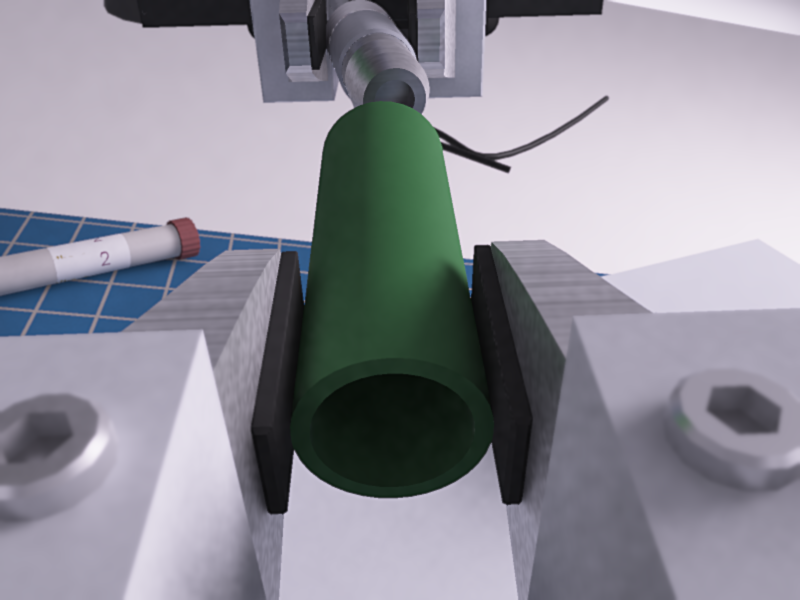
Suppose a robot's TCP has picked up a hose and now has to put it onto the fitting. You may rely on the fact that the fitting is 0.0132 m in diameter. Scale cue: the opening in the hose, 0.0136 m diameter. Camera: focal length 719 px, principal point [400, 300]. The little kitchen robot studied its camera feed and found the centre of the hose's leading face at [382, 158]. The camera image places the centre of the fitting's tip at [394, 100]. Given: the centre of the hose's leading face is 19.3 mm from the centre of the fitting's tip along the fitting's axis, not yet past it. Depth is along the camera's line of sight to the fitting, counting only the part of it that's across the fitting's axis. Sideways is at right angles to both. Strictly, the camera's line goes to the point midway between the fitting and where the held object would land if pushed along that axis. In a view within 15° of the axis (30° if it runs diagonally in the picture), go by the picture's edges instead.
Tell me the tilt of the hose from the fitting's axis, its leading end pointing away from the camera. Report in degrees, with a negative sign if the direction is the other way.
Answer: -1

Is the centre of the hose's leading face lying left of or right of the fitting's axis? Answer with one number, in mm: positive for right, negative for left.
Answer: -5

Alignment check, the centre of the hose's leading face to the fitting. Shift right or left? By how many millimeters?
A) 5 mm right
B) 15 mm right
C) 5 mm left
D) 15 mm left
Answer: A

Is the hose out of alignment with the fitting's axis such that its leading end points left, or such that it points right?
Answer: Right

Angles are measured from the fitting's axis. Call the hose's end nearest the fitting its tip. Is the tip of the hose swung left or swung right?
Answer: It's swung right.

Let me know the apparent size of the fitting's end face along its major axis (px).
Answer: 65

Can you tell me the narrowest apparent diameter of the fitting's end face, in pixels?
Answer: 61

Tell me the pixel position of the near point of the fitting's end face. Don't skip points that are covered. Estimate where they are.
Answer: [381, 71]

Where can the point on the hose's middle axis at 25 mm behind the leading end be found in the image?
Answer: [386, 257]

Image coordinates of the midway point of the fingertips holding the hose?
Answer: [387, 287]

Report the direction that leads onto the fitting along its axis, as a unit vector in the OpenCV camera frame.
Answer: [-0.17, -0.53, 0.83]

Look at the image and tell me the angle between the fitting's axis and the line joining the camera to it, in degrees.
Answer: 19

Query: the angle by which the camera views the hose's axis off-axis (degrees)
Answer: 26

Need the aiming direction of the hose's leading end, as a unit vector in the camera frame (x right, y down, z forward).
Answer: [-0.04, -0.60, 0.80]

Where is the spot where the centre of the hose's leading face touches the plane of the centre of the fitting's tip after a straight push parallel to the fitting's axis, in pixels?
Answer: [364, 114]
